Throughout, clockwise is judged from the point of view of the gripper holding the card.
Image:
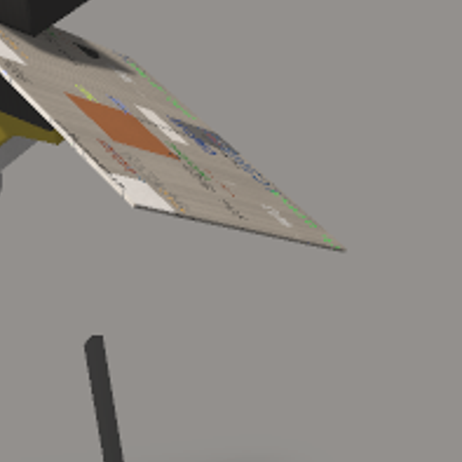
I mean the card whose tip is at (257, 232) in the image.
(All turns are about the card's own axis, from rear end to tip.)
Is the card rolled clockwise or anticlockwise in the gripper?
Anticlockwise
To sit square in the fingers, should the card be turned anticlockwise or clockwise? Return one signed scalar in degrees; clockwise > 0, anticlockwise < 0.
26
